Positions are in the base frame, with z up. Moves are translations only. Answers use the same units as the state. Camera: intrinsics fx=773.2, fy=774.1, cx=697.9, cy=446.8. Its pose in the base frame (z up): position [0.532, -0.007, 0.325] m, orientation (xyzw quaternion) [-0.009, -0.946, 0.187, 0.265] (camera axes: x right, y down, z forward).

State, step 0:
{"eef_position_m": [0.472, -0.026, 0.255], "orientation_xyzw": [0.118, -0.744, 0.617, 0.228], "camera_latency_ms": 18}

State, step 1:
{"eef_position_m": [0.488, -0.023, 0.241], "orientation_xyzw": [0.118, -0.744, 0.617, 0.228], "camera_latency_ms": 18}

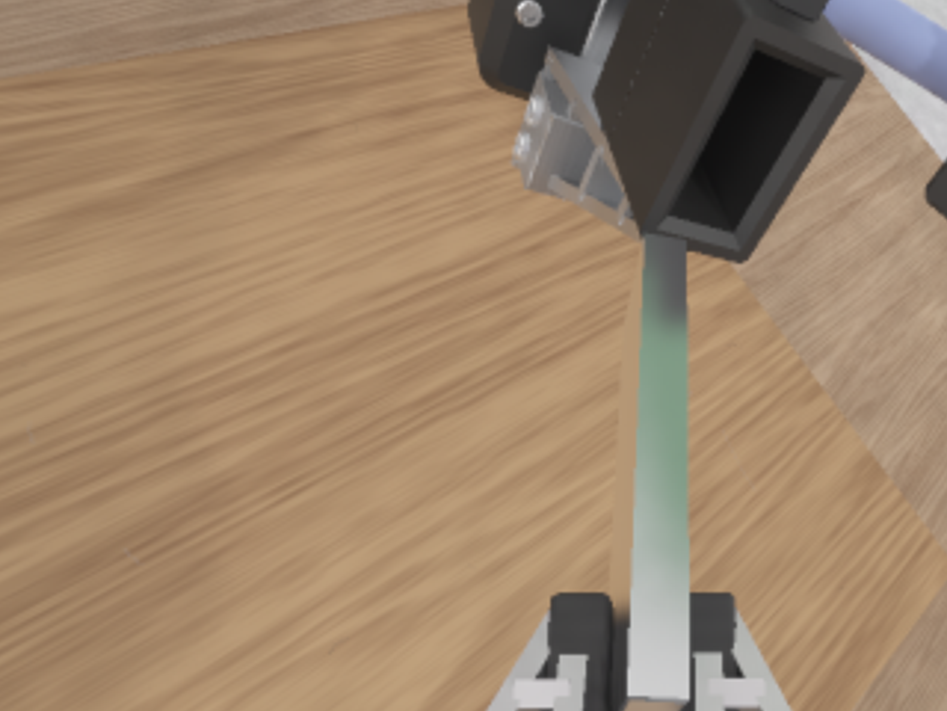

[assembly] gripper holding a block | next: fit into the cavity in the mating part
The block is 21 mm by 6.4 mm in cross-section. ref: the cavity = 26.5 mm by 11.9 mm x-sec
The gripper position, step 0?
[0.472, -0.026, 0.255]

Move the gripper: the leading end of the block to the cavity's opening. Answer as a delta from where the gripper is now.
[-0.005, -0.009, 0.022]

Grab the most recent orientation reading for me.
[0.118, -0.744, 0.617, 0.228]
